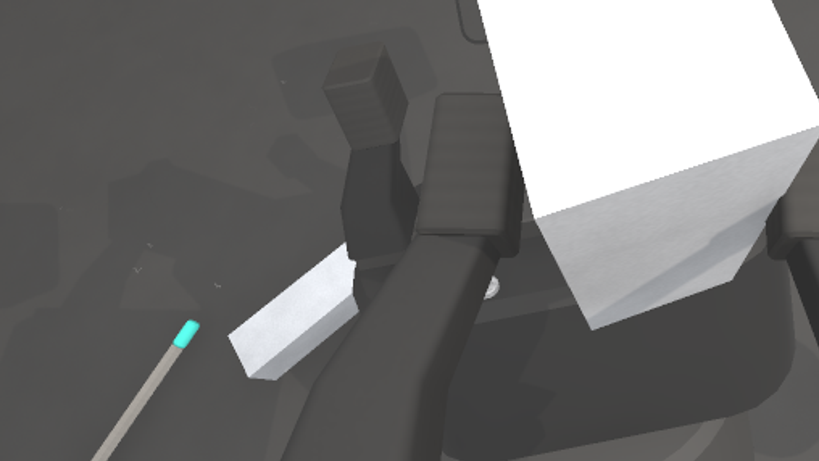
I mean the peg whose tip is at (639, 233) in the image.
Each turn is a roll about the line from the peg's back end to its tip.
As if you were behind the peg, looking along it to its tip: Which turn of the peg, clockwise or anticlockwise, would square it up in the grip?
Clockwise
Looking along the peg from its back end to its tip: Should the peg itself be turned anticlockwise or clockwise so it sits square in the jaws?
Clockwise
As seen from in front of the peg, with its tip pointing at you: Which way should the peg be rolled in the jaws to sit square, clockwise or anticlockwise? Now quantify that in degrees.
19° anticlockwise
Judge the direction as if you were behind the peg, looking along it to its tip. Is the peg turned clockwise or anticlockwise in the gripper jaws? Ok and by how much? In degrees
19° anticlockwise
